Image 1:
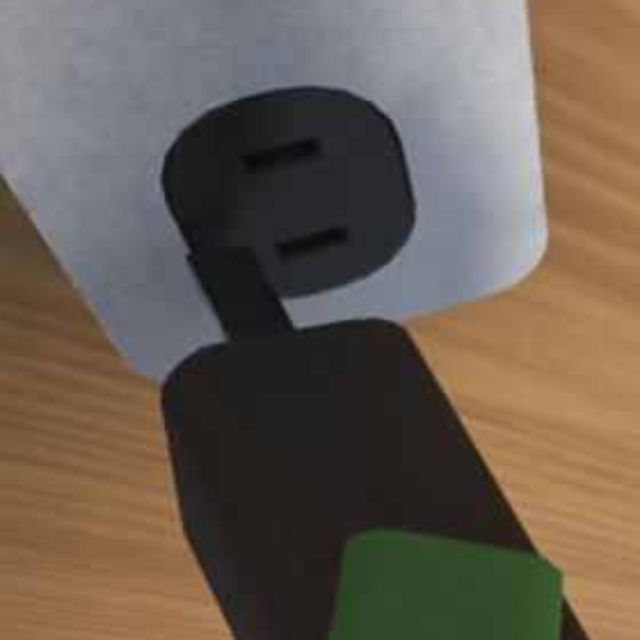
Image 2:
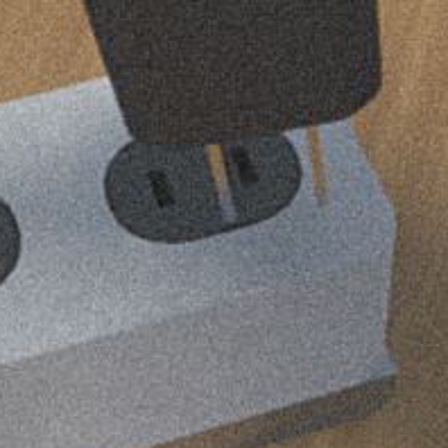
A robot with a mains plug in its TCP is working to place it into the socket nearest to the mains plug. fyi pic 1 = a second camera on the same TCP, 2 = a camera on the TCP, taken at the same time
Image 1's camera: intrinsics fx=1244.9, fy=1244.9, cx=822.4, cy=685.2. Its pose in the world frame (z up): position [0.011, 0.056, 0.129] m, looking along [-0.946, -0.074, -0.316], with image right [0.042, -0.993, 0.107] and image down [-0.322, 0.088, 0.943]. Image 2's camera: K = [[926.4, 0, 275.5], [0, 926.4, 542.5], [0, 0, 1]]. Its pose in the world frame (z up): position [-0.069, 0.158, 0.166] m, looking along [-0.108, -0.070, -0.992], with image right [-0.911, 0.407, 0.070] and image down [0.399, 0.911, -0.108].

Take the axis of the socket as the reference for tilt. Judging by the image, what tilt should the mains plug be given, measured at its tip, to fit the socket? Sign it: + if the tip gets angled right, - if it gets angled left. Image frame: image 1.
4.5°
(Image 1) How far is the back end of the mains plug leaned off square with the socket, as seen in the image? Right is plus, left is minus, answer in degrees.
4.5°
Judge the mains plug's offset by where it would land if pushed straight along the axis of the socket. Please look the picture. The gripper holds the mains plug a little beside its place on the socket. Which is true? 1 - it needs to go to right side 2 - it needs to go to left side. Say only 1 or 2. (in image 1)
1
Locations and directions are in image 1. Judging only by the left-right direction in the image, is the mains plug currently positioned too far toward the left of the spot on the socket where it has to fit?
Yes
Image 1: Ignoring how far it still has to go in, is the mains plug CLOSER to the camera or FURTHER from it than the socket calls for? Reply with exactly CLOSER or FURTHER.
FURTHER
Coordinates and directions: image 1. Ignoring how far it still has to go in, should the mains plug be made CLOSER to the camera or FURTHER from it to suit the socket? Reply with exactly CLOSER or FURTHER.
CLOSER
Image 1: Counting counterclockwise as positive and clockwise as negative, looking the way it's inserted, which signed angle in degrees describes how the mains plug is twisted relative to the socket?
-14.3°
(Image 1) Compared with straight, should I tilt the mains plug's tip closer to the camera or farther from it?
Closer to the camera.
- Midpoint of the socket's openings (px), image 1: (297, 202)
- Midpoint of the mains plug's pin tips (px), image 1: (221, 300)
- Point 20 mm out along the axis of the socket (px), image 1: (367, 360)
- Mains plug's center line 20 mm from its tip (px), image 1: (296, 441)
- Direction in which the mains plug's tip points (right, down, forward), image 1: [-0.52, -0.80, 0.31]
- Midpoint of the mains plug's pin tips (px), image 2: (276, 200)
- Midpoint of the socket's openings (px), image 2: (202, 176)
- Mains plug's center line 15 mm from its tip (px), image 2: (257, 106)
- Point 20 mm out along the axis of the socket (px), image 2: (184, 51)
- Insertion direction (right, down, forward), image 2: [0.04, 0.43, 0.90]
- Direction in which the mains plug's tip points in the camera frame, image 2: [0.16, 0.46, 0.87]
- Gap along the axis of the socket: 2.5 mm
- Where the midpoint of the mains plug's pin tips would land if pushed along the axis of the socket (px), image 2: (277, 213)
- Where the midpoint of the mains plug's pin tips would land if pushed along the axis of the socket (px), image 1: (214, 281)
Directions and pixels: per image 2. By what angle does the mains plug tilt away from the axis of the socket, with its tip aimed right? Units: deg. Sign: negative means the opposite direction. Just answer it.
6.5
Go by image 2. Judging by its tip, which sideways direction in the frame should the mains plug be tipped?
Left
